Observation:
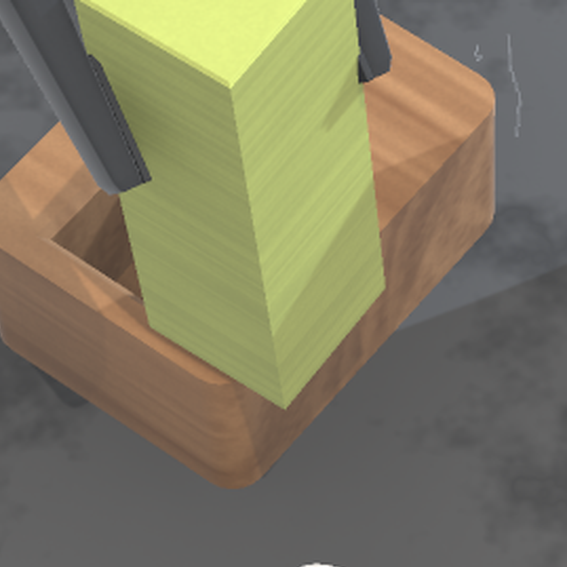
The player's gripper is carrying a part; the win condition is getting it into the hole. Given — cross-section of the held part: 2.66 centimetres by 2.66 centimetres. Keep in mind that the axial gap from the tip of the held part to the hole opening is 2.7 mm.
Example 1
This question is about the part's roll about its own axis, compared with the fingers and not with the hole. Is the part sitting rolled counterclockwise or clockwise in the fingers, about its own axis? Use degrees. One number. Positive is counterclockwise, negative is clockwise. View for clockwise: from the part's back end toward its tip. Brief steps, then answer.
Across its tip, its midline runs from (219, 367) to (316, 251)
Square in the fingers, that would run from (196, 345) to (338, 273)
So it's rolled about 25° counterclockwise
Answer: 25
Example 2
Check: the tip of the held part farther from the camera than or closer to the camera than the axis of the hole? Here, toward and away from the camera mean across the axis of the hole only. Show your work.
Tip at (268, 309), hole at (171, 220)
Gap along the axis ≈ 2.7 mm
Pushed straight in, it lands at (268, 318)
Its miss has a component of 108.4 px closer to the camera
Scale that way ≈ 5.2 px/mm
Offset = 108.4 / 5.2 = 20.8 mm
Answer: Closer
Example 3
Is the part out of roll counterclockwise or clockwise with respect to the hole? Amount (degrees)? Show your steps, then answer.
Across its tip, its midline runs from (219, 367) to (316, 251)
Matched to the hole, that would run from (217, 366) to (317, 252)
So it's rolled about 2° counterclockwise
Answer: Counterclockwise, 2°
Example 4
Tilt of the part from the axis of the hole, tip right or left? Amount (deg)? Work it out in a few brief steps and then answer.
Tip at (268, 309)
50 mm back along its center line: (237, 131)
If it were straight, that would be at (249, 118)
The difference has a component of 13.7 px left
At about 6.9 px/mm, that's 13.7 / 6.9 = 2.0 mm
Its back end leans asin(2.0 / 50) = 2° that way, so its tip points right
Answer: Right, 2°
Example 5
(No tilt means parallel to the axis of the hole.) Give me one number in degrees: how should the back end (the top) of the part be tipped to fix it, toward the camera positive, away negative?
-2°
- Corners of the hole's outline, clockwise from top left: (159, 122), (292, 206), (183, 321), (49, 234)
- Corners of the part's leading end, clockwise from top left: (251, 213), (380, 290), (284, 407), (154, 327)
